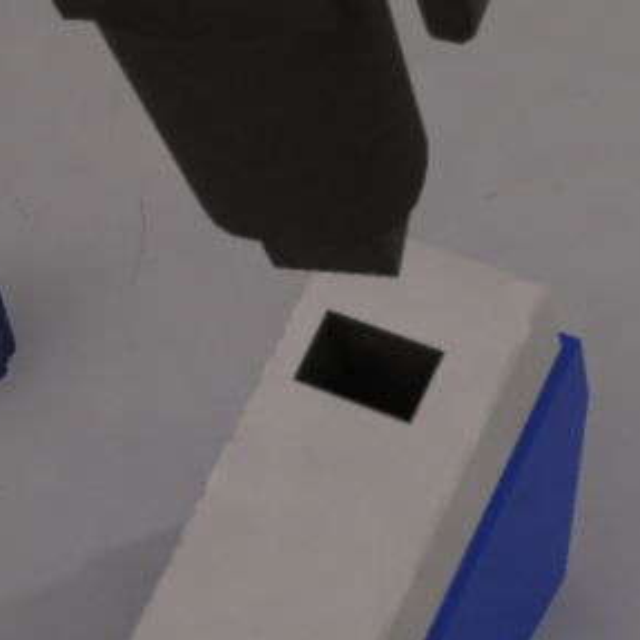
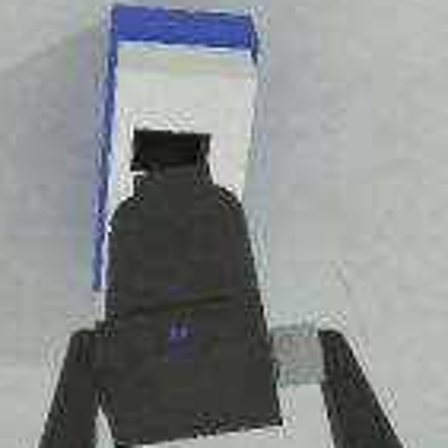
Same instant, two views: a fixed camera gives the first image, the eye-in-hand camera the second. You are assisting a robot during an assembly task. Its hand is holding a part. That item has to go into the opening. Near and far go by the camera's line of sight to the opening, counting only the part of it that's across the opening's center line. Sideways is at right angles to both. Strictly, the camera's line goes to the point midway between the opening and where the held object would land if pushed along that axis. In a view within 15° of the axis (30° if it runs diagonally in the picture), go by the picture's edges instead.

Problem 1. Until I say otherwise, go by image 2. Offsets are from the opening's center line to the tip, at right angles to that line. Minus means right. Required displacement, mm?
0.6 mm
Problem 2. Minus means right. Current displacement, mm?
-0.6 mm
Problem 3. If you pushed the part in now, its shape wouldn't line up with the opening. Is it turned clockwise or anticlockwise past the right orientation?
It's turned anticlockwise past it.
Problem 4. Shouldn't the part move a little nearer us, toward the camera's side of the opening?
No
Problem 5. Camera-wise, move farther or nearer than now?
Farther
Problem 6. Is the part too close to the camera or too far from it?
Too close
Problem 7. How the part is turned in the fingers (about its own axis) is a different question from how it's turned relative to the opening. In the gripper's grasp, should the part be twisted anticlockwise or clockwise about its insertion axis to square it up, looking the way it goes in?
Clockwise
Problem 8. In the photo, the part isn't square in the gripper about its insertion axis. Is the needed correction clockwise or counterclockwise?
Clockwise
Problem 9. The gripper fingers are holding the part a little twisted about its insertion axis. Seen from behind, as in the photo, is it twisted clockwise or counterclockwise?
Counterclockwise
